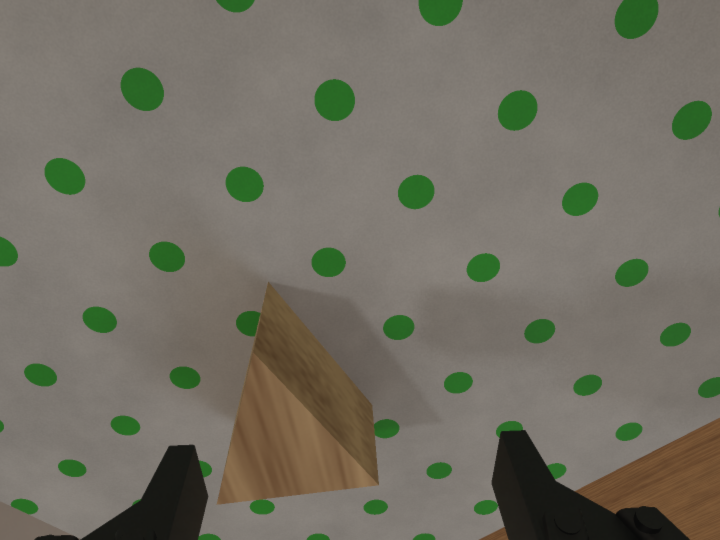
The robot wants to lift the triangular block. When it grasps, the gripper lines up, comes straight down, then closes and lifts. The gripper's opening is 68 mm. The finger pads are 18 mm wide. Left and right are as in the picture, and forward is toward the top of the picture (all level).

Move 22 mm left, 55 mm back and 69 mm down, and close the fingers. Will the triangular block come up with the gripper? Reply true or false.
true
